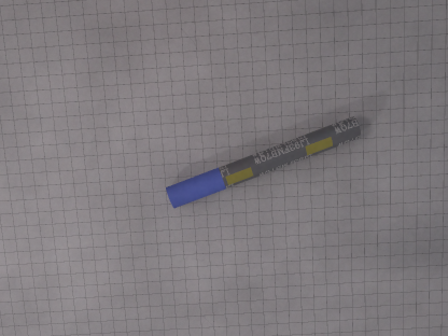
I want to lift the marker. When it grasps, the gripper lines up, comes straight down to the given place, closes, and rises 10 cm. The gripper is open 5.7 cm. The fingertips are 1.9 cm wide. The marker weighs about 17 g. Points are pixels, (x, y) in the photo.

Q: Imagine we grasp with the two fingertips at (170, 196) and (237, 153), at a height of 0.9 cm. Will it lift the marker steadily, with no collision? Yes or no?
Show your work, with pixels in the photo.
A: Way in: a finger hits the marker at (169, 198).
Answer: No
